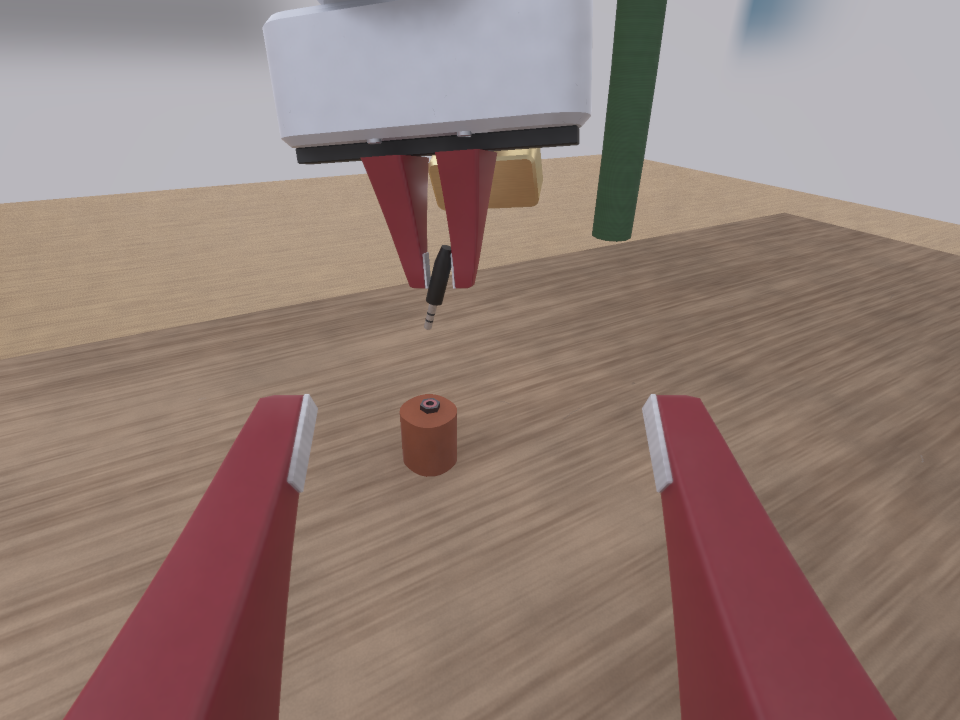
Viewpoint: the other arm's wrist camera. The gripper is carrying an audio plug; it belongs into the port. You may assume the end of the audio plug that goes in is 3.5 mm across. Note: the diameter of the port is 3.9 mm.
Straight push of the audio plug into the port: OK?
No. Swing the audio plug's top 13° left and 6° away from the camera, pivoting on its bottom. Then push it straight in.
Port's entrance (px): (430, 403)
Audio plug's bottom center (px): (427, 328)
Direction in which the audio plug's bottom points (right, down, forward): [-0.26, 0.79, 0.55]
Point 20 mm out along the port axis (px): (428, 367)
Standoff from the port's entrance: 40.2 mm
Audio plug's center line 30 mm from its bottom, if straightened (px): (425, 263)
